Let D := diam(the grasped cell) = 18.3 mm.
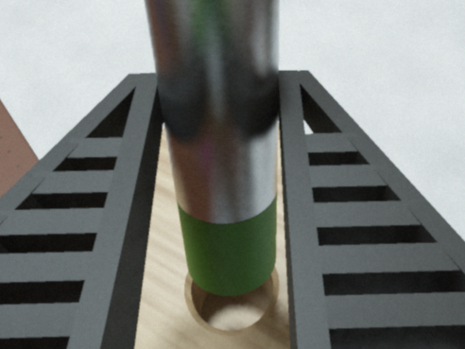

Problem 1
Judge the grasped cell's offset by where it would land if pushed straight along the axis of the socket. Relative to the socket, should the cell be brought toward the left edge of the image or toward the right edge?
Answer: It should be brought toward the left edge.
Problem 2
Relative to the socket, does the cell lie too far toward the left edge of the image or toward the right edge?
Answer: It lies too far toward the right edge.
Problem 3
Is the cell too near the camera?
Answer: No
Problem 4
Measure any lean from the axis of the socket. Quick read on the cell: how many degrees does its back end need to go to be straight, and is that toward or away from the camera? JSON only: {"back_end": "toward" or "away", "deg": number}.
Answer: {"back_end": "toward", "deg": 15.7}
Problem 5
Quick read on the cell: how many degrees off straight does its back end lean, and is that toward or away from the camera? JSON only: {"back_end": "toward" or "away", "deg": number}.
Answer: {"back_end": "away", "deg": 15.7}
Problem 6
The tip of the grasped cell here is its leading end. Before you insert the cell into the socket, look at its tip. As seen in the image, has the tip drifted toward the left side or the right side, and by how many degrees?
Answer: The left side, 2.9 degrees
